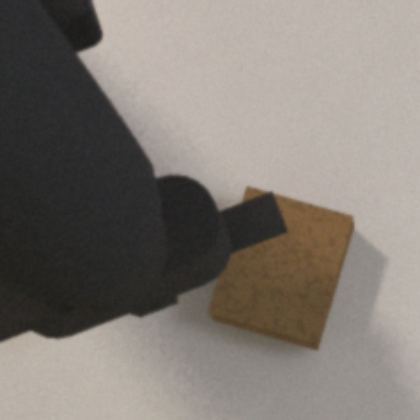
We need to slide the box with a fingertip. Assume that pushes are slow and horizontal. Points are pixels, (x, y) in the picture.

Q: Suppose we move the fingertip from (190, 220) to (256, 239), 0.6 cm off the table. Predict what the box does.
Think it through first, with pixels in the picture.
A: In the picture, it goes mostly right.
The center of mass is at (282, 269).
The push's line passes above the center of mass.
Pushing right, above the center of mass, turns it clockwise.
Answer: It slides, and turns clockwise by about 15° (seen from above).
